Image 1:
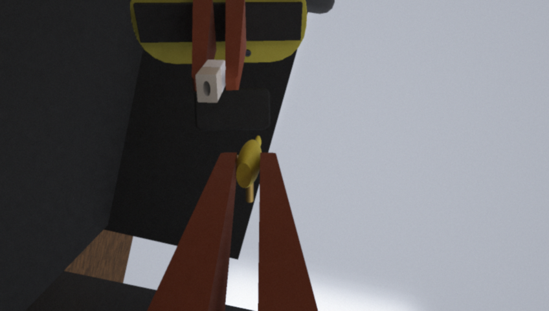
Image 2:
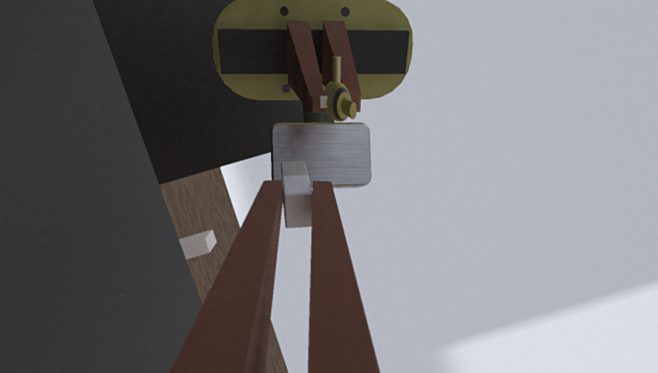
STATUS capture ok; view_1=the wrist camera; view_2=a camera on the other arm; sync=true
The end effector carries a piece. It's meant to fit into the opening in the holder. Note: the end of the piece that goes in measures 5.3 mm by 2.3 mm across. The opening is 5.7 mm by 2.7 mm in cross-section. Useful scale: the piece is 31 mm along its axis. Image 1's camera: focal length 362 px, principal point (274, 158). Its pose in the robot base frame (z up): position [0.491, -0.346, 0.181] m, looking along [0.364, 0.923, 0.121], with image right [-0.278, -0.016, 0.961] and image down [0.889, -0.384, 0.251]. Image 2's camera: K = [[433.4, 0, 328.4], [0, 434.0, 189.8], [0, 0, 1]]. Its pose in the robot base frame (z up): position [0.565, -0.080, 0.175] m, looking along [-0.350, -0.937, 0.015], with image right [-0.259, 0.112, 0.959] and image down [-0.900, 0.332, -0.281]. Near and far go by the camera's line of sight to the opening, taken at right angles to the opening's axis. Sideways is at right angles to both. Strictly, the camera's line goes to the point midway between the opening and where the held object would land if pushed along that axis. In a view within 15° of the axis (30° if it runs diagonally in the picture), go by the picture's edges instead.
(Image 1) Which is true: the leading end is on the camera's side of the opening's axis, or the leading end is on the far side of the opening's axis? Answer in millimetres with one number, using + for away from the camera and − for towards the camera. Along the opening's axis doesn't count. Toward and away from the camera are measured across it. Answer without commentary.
13.7

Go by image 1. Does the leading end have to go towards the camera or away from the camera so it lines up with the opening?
towards

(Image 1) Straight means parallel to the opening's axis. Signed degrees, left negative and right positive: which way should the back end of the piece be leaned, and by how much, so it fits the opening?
+7°

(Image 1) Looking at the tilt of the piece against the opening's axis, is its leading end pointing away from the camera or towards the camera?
away

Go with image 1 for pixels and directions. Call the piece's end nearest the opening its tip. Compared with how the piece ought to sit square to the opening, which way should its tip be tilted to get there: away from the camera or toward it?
Toward it
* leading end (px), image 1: (258, 141)
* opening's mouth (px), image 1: (206, 88)
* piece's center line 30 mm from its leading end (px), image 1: (244, 174)
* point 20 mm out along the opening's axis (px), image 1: (195, 107)
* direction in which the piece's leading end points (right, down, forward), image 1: [0.11, -0.39, 0.91]
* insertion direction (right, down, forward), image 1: [0.02, -0.47, 0.88]
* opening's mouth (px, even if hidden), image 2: (293, 176)
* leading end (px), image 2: (353, 111)
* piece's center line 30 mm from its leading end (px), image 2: (330, 97)
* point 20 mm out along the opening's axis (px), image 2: (289, 155)
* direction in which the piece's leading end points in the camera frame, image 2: [0.23, 0.33, -0.91]
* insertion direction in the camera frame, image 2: [0.14, 0.42, -0.90]
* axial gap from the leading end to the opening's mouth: 0.4 mm
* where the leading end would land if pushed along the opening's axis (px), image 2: (353, 111)
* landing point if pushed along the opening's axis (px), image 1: (258, 141)
